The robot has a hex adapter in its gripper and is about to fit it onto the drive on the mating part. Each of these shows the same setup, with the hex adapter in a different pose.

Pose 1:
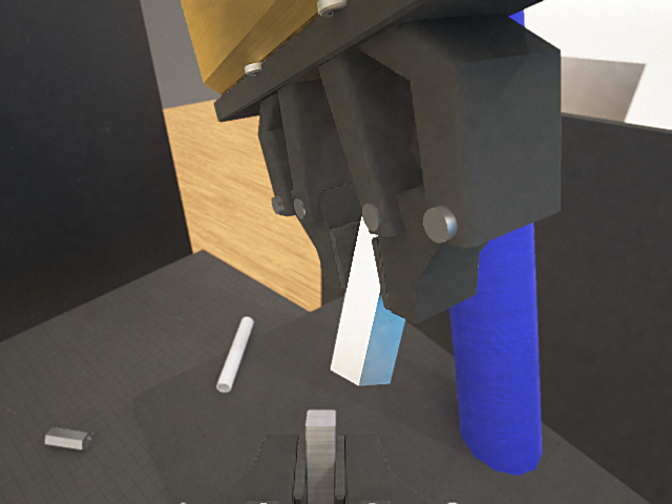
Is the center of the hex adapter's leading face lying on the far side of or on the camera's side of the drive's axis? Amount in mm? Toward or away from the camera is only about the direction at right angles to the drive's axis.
2 mm to the far side
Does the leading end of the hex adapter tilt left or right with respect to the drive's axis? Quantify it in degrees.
11° left
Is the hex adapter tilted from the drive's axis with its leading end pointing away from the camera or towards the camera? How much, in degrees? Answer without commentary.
3° away

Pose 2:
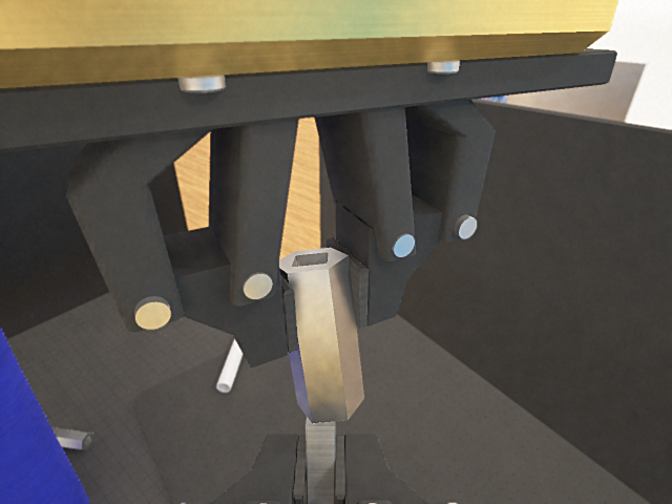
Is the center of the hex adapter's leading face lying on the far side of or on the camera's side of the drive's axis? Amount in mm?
1 mm to the far side
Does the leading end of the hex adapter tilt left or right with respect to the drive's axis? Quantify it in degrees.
7° right
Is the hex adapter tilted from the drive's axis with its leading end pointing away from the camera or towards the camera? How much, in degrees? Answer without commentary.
9° away

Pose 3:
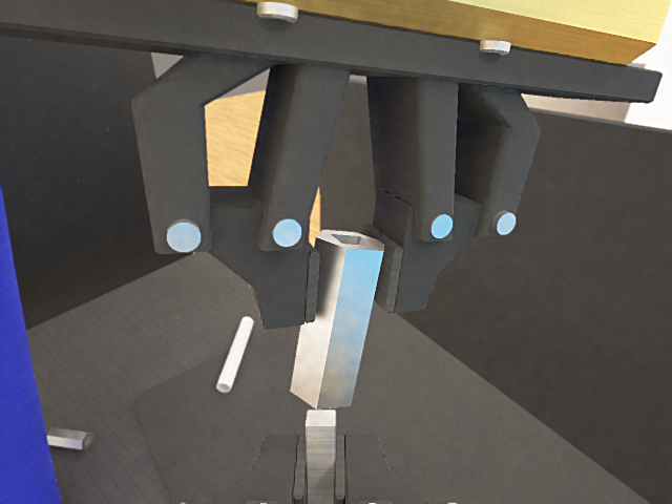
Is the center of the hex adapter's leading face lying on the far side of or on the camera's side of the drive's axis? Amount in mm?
1 mm to the camera's side
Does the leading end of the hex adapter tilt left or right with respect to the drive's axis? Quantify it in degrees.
10° left
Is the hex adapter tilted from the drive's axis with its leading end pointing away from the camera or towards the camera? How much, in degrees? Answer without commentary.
7° away

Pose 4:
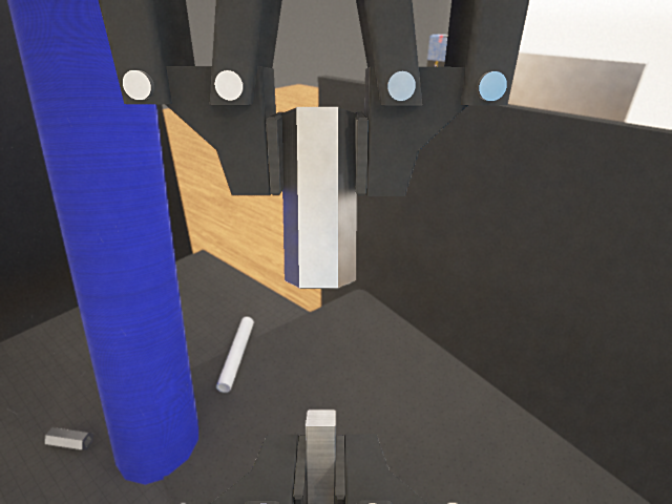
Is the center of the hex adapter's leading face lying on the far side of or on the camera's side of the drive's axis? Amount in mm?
0 mm
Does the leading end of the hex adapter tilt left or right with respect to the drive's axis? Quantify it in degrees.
0°
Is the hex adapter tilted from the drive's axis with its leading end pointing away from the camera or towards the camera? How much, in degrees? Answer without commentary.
0°

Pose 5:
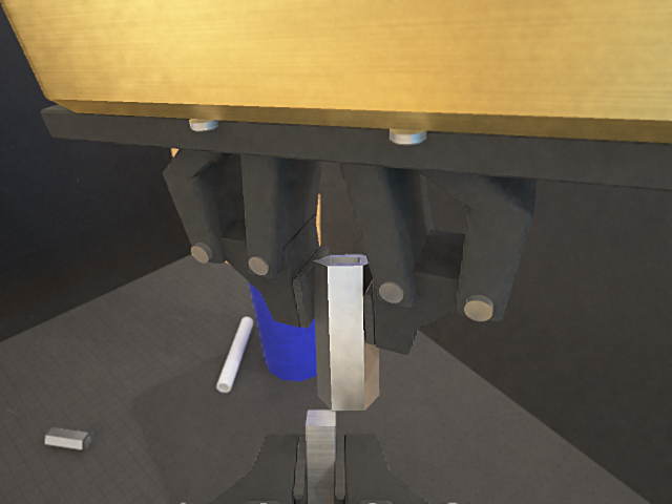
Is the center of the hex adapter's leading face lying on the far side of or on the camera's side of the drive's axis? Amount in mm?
8 mm to the far side
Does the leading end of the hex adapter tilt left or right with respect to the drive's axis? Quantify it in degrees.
2° right
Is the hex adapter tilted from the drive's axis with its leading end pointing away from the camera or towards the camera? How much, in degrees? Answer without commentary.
1° away

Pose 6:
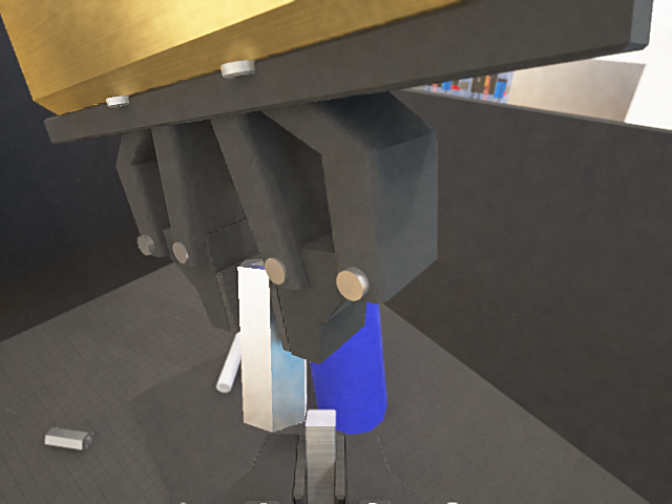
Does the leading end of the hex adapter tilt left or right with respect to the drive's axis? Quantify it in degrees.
0°
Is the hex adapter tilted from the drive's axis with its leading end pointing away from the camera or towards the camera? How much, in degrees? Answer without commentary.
0°
